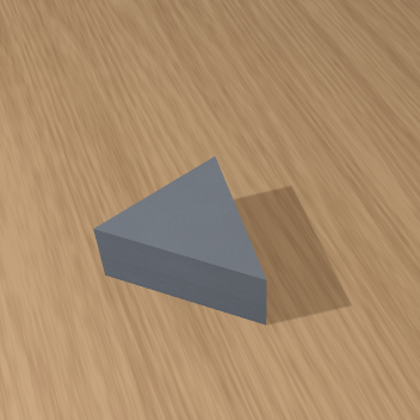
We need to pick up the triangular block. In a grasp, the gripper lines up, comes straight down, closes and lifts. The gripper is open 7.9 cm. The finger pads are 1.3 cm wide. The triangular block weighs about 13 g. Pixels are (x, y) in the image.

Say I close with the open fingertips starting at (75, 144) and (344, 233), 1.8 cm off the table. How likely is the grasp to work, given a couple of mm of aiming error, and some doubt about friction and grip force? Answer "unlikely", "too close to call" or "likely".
too close to call
